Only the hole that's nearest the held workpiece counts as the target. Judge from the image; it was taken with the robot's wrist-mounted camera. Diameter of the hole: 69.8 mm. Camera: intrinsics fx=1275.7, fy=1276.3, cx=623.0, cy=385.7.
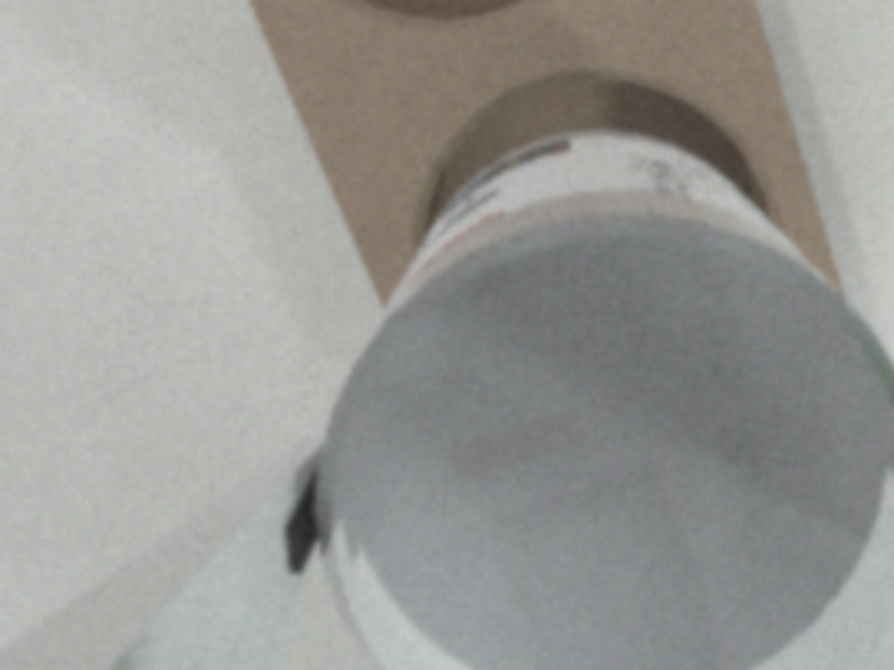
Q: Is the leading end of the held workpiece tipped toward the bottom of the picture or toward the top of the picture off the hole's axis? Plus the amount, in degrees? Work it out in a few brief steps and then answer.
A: Leading end at (599, 317)
50 mm back along its center line: (610, 400)
If it were straight, that would be at (598, 423)
The difference has a component of 22.5 px toward the top of the picture
At about 6.69 px/mm, that's 22.5 / 6.69 = 3.4 mm
Its back end leans asin(3.4 / 50) = 4° that way, so its leading end points toward the bottom of the picture
Answer: Down, 4 deg
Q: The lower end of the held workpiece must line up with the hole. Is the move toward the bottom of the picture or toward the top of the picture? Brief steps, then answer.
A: Leading end at (599, 317), hole at (598, 260)
Gap along the axis ≈ 29.9 mm
Pushed straight in, it lands at (599, 272)
Its miss has a component of 12.4 px toward the bottom of the picture
Scale that way ≈ 4.91 px/mm
Offset = 12.4 / 4.91 = 2.5 mm
Answer: Up
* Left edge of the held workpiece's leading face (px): (425, 319)
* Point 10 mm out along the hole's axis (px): (598, 273)
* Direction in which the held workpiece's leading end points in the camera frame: [-0.05, -0.28, 0.96]
